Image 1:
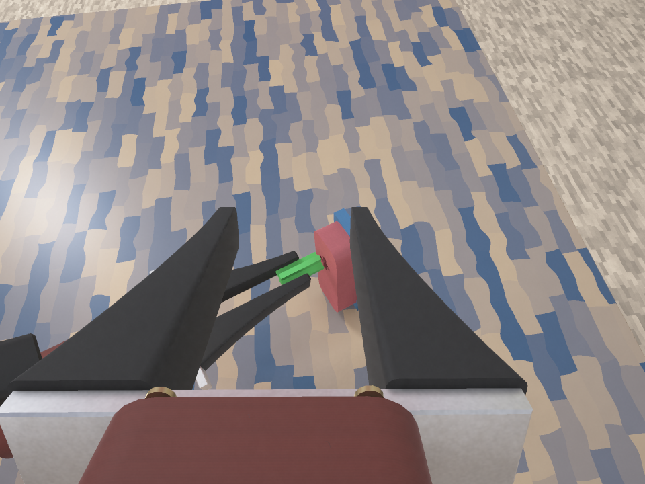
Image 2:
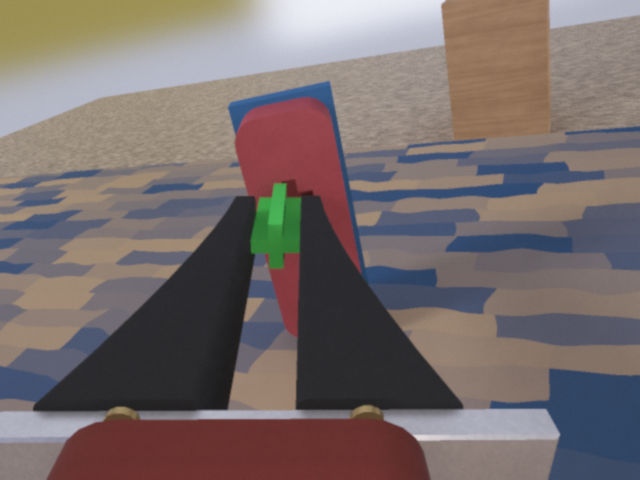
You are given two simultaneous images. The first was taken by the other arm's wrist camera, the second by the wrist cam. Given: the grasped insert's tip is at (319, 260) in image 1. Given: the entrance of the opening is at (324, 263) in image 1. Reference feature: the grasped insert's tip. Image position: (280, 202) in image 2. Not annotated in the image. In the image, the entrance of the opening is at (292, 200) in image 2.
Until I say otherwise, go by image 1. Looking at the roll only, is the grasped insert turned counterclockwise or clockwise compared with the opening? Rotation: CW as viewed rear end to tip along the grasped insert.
Clockwise
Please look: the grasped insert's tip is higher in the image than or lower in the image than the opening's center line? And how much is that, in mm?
Higher, 4 mm
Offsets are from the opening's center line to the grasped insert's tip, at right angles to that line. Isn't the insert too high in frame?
Yes
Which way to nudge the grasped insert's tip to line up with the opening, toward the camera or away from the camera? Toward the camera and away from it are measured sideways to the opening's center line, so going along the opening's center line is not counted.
Toward
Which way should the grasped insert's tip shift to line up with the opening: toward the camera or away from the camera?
Toward
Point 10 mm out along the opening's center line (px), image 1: (313, 269)
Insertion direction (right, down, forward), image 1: [0.87, -0.42, 0.25]
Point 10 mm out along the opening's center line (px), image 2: (292, 211)
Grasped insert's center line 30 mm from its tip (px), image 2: (276, 242)
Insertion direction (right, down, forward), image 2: [-0.01, -0.43, 0.90]
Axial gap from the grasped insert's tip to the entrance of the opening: 2 mm
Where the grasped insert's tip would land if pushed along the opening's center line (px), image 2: (281, 200)
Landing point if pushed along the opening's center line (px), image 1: (322, 259)
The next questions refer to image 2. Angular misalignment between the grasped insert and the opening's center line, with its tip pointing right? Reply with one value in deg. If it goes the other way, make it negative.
0
